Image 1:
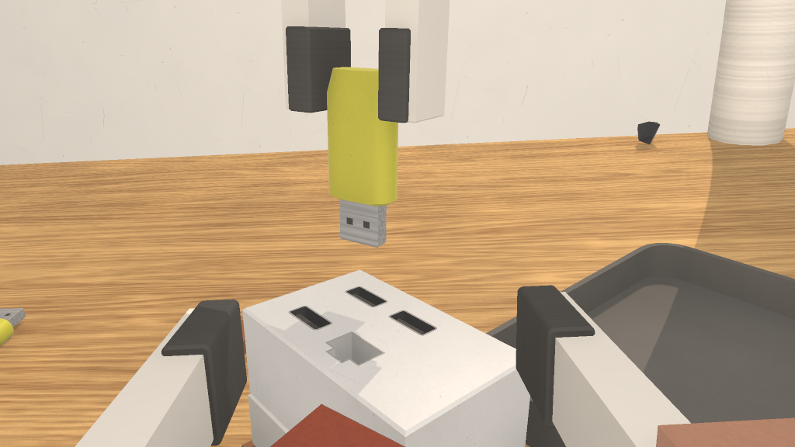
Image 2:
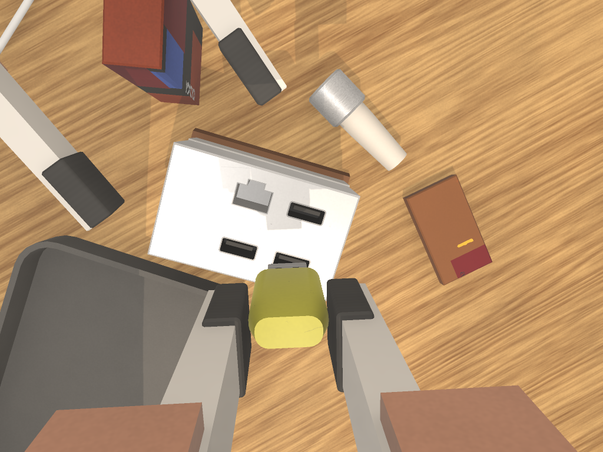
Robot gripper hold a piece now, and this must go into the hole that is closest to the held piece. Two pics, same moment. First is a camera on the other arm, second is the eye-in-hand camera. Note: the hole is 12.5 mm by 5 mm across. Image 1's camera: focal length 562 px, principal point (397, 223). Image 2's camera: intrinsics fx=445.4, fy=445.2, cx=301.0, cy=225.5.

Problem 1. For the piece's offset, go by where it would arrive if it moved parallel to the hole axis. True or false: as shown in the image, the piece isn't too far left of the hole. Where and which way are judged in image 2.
False
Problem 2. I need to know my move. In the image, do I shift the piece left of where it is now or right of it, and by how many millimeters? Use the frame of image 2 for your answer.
Right of it, 1.5 mm
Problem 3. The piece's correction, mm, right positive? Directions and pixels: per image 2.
1.5 mm
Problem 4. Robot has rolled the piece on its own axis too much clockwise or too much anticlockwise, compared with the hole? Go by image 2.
anticlockwise
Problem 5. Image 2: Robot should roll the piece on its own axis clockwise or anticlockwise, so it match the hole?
clockwise
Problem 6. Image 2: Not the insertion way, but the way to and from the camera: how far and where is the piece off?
3.6 mm too close to the camera
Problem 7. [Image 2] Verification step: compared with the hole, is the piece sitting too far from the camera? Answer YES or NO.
NO
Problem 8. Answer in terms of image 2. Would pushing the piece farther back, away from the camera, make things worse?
No
